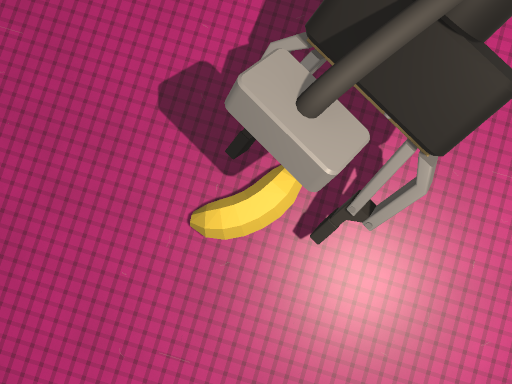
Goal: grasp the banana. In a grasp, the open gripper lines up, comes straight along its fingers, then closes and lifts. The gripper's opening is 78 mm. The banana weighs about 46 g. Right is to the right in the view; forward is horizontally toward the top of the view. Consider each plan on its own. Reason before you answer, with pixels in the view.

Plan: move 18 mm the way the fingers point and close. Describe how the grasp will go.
Open fingertips: (228, 170) and (300, 242)
Their height above the table: 16 mm
Way in: clear.
The fingers overlap it by 25 mm from their tips.
Width at the pads: 32 mm
Once gripped, the pads press on it about 10° from head-on.
Weight: about 46 g
Center of mass: (251, 205)
The pads can hold that.
Answer: It's held firmly, and lifts cleanly.

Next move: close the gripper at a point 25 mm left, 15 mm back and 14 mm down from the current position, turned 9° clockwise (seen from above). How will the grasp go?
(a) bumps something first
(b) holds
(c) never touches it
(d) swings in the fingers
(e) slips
Open fingertips: (214, 172) and (273, 255)
Their height above the table: 14 mm
Way in: clear.
The fingers overlap it by 33 mm from their tips.
Width at the pads: 33 mm
Once gripped, the pads press on it about 5° from head-on.
Weight: about 46 g
Center of mass: (251, 205)
The pads can hold that.
Answer: b

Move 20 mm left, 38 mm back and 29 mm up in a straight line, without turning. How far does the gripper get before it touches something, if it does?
Path of the gripper's tip: (277, 192) to (249, 244)
Height above the table: 27 mm to 57 mm
Nothing is in the way.
Answer: All the way

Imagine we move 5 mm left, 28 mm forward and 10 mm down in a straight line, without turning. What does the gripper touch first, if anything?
Path of the gripper's tip: (277, 192) to (269, 157)
Height above the table: 27 mm to 17 mm
Nothing is in the way.
Answer: Nothing

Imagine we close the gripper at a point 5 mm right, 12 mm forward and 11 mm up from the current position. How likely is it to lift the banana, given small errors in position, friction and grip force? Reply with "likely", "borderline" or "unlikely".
Open fingertips: (246, 136) and (323, 212)
Their height above the table: 38 mm
Way in: clear.
Between the pads: nothing. They close 10 mm short of it.
Answer: unlikely
